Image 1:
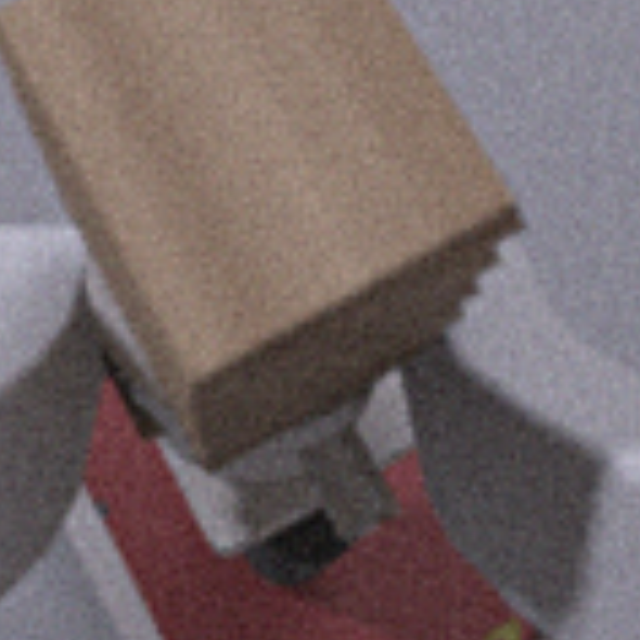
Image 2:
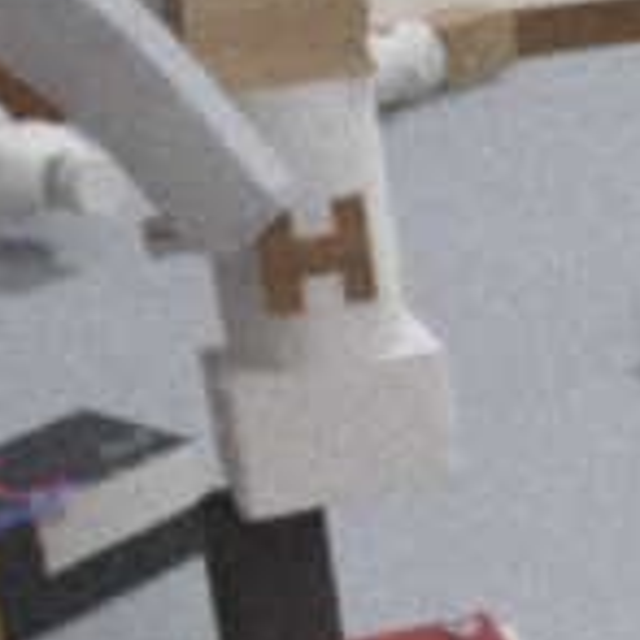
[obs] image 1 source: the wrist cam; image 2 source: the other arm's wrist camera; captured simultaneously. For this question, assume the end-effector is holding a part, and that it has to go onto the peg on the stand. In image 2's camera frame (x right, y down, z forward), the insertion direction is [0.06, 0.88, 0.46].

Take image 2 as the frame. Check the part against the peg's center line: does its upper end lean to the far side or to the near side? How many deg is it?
4° to the far side
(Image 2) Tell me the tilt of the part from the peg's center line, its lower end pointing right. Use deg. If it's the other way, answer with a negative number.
+1
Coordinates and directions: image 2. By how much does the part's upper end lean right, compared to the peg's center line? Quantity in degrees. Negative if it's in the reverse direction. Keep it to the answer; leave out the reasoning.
-1
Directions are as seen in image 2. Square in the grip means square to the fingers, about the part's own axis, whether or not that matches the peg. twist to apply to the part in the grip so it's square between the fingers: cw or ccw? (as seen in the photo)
cw
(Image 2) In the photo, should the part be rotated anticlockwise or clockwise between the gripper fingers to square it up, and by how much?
It should be rotated 29° clockwise between the fingers.
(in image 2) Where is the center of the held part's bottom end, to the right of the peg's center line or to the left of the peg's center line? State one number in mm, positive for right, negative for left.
+10
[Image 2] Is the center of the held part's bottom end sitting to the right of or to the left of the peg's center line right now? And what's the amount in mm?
10 mm right
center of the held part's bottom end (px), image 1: (251, 380)
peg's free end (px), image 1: (298, 479)
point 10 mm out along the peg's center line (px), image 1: (308, 463)
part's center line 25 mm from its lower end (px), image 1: (250, 330)
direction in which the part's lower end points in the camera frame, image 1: [0.00, 0.32, 0.95]
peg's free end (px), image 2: (258, 495)
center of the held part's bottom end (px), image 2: (338, 474)
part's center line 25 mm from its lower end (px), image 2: (306, 274)
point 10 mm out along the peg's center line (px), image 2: (246, 418)
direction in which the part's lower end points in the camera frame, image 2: [0.09, 0.91, 0.40]
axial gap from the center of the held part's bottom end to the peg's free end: 1 mm
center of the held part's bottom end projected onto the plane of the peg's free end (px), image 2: (339, 481)
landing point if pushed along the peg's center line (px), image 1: (250, 382)
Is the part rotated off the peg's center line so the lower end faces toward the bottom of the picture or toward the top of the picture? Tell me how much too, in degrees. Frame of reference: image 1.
2° up
